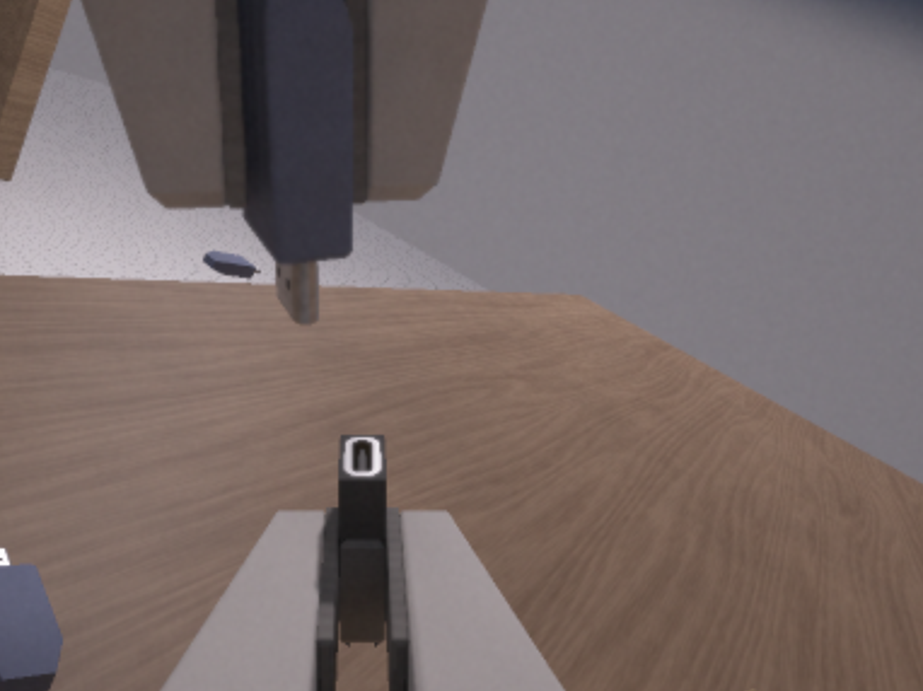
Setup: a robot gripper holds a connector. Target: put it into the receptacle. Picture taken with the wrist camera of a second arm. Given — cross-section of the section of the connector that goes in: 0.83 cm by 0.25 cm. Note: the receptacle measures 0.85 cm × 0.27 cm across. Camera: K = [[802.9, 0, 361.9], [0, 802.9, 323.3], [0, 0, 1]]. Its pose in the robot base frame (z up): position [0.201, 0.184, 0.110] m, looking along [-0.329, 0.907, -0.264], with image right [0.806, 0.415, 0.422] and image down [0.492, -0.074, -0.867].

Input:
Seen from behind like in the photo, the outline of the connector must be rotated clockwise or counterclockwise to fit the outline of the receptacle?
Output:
clockwise

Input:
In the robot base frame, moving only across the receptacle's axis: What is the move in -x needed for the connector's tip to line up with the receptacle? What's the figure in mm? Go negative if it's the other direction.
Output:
2.0

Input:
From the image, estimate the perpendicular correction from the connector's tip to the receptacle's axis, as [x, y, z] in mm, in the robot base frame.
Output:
[-2.0, 15.7, 3.0]

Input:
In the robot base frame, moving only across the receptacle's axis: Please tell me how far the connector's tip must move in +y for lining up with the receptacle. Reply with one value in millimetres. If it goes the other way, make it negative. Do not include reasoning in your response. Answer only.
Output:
15.7

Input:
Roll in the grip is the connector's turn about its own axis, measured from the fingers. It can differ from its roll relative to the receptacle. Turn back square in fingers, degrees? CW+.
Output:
+9.1°

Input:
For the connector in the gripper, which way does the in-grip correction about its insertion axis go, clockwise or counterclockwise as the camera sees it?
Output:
clockwise

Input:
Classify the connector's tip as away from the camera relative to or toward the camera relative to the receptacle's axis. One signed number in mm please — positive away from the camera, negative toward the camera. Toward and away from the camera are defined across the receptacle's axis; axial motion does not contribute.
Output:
-14.6

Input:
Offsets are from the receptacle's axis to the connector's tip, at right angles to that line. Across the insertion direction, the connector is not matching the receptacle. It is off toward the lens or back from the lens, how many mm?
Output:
Toward the lens, 14.6 mm.

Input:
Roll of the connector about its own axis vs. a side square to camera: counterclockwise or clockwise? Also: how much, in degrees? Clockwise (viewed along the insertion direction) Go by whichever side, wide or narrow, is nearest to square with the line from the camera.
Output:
counterclockwise, 14.8°

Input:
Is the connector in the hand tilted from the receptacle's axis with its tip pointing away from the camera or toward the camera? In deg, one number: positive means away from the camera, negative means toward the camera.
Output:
5.9

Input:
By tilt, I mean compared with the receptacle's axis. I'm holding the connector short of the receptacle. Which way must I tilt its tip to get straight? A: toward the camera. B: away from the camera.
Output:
A

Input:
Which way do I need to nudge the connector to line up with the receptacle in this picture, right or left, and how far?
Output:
Right, 6.7 mm

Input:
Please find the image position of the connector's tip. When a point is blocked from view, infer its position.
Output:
(297, 308)

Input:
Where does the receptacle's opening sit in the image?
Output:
(362, 455)

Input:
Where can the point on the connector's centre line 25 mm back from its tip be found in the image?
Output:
(287, 28)

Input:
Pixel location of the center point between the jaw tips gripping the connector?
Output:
(291, 194)

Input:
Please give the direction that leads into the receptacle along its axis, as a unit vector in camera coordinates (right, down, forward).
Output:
[0.00, 0.95, 0.32]

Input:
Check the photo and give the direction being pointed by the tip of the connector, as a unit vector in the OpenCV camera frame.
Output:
[0.00, 0.91, 0.42]

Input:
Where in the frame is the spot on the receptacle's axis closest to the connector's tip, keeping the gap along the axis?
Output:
(362, 268)

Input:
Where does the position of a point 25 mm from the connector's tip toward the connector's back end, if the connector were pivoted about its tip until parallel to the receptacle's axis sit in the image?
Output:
(289, 27)

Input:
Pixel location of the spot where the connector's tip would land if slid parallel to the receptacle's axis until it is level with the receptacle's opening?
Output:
(303, 524)
